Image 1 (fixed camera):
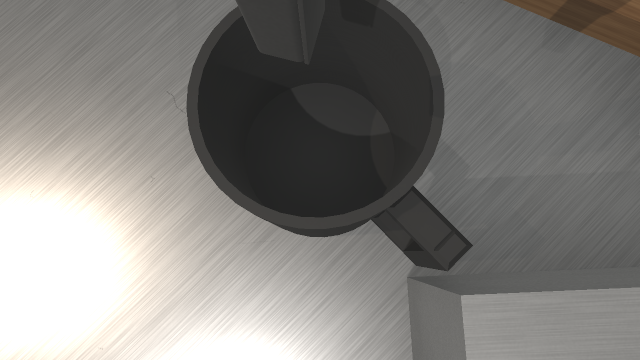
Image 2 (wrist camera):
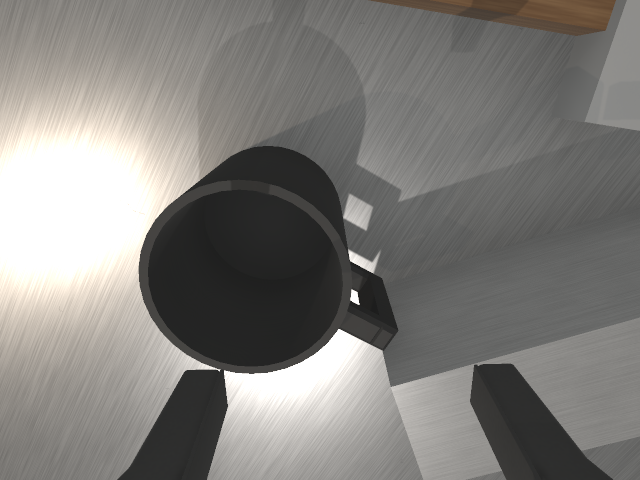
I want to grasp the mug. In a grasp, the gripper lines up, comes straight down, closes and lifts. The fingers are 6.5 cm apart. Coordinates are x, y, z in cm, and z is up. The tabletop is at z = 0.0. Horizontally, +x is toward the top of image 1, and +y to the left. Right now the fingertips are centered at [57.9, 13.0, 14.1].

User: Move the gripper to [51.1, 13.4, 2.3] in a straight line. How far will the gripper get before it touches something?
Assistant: About 6.0 cm
